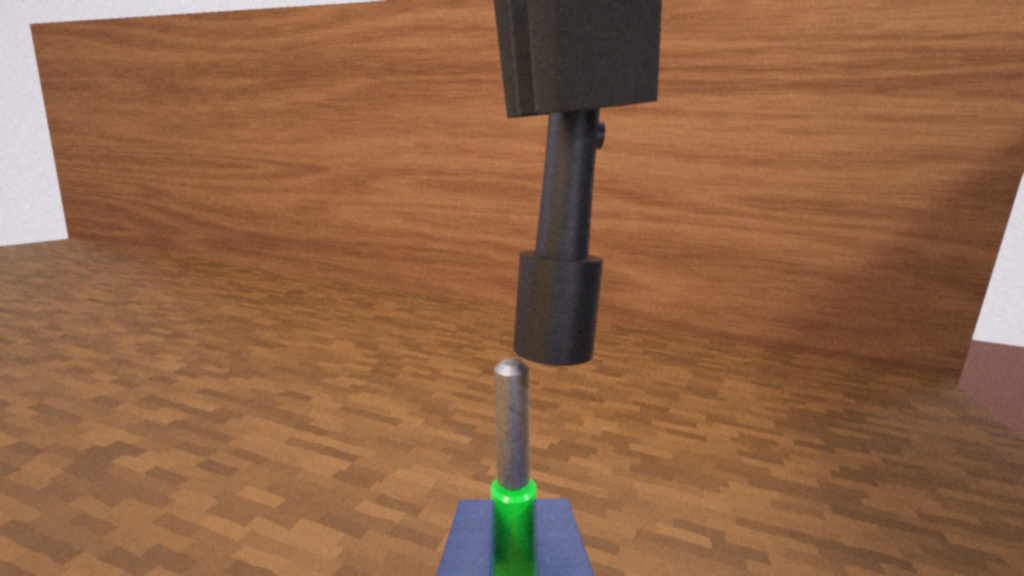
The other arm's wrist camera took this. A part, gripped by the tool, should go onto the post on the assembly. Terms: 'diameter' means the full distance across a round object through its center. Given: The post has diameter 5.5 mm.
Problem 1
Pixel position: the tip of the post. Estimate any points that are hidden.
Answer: [511, 361]

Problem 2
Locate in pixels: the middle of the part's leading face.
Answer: [552, 352]

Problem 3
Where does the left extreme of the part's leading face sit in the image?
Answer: [512, 349]

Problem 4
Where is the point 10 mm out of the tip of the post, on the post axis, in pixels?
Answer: [510, 299]

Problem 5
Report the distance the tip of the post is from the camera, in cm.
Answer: 7.7 cm

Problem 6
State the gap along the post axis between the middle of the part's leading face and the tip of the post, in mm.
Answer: 0.8

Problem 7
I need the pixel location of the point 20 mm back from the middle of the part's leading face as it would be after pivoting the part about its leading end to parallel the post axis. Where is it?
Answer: [553, 225]

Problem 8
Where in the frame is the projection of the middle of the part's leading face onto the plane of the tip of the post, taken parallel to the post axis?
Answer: [552, 357]

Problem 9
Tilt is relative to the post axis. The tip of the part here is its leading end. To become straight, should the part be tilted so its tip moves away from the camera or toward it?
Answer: It should be tilted so its tip moves away from the camera.

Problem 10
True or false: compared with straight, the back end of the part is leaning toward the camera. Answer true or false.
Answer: false

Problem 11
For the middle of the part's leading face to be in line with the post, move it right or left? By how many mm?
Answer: 6.4 mm left

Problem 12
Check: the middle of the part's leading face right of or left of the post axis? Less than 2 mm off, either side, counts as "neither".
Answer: Right

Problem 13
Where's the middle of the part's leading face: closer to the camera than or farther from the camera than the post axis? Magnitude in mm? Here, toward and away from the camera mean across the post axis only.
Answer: 1.9 mm farther

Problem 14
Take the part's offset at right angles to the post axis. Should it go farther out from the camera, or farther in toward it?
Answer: Farther in toward the camera, 1.9 mm.

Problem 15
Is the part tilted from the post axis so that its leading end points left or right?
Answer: Left

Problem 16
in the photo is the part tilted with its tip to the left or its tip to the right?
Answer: left
